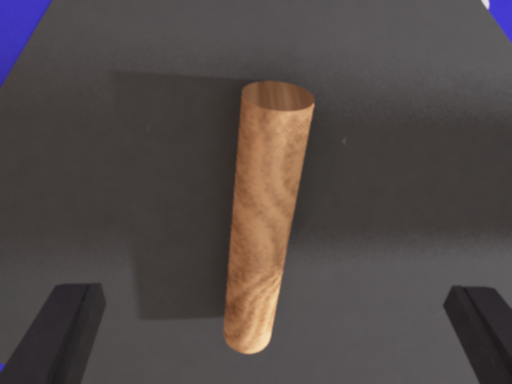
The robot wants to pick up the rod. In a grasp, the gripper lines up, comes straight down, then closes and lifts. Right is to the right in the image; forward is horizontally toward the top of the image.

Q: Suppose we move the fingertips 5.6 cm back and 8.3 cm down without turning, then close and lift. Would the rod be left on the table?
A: No.
